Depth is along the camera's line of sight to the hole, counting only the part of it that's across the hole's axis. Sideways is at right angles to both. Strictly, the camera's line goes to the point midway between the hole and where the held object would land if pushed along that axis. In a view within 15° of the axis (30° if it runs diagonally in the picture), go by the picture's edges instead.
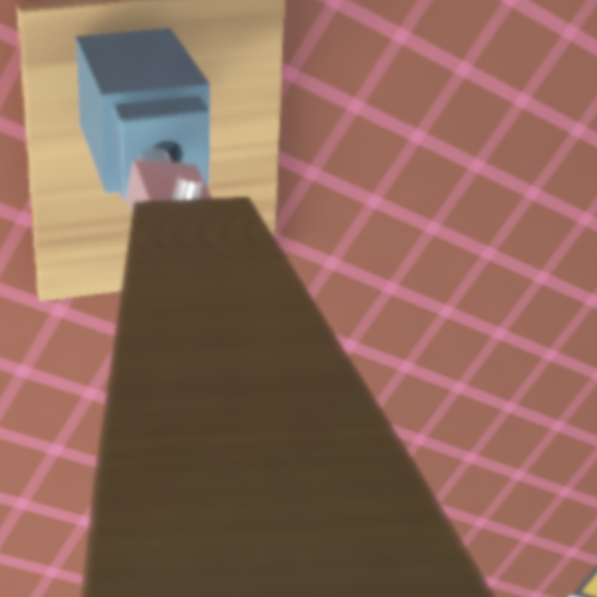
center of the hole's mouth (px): (165, 156)
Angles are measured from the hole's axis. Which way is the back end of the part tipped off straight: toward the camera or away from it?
The back end is tipped away from the camera.
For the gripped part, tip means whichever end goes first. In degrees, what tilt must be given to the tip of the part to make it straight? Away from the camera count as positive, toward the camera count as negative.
+5°
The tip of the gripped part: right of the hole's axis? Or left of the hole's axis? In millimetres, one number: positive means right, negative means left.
-2.5
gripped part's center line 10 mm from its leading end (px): (165, 193)
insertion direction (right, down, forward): [-0.18, -0.41, 0.90]
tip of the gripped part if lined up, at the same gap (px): (168, 160)
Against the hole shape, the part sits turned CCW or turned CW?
CW
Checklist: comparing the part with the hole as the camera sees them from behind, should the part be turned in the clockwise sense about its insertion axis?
No
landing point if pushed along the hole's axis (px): (150, 157)
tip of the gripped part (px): (152, 161)
